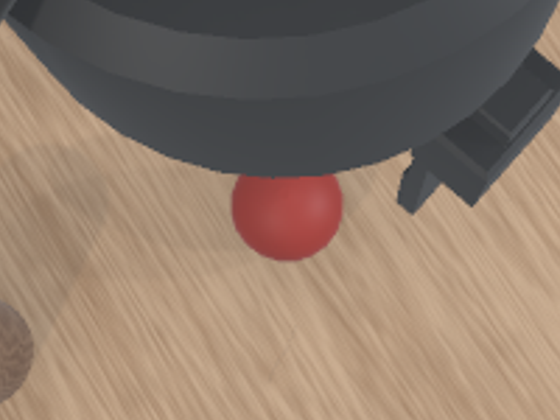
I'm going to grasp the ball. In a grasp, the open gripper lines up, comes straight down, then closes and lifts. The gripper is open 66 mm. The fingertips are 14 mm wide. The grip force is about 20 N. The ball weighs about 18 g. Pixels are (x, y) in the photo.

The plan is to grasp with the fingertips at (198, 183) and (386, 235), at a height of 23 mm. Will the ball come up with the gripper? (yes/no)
yes
